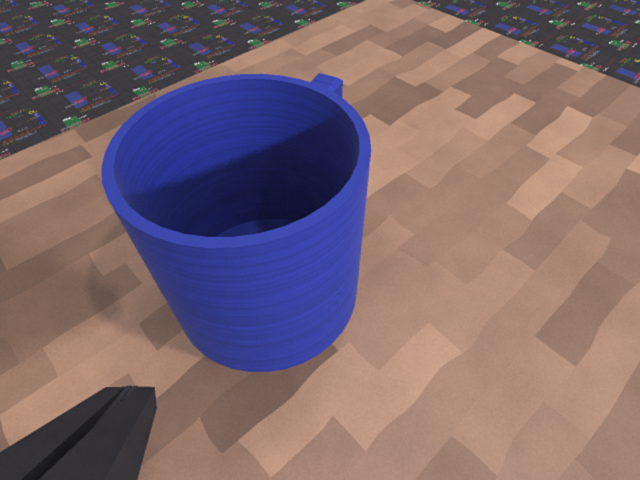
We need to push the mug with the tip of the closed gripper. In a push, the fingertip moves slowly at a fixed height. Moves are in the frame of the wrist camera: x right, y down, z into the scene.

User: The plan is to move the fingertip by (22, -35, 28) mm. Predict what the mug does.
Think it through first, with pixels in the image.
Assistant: The push goes from (133, 394) to (228, 268).
In the image, it goes mostly up.
The center of mass is at (265, 229). Projected to the push's height, it's at (263, 218).
The push's line passes through the center of mass.
Pushing up, through the center of mass, slides it with almost no turn.
Answer: It slides along with almost no turn.
